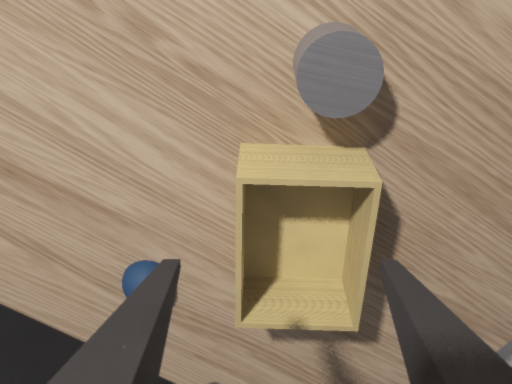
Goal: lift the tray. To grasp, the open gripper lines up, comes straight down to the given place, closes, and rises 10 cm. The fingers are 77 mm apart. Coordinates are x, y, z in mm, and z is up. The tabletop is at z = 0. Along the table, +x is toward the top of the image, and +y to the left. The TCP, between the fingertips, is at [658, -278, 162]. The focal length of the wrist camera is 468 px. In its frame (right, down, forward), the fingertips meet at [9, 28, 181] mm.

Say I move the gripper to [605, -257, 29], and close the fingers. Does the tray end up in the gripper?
Yes

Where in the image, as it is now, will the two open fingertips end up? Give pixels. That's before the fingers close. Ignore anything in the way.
[187, 212] and [298, 213]

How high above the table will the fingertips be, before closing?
29 mm

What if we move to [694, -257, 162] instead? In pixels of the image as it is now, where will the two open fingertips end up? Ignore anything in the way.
[114, 179] and [331, 180]

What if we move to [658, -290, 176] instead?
[207, 286] and [422, 287]

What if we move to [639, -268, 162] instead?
[160, 302] and [349, 303]

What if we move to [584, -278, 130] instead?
[200, 344] and [348, 345]
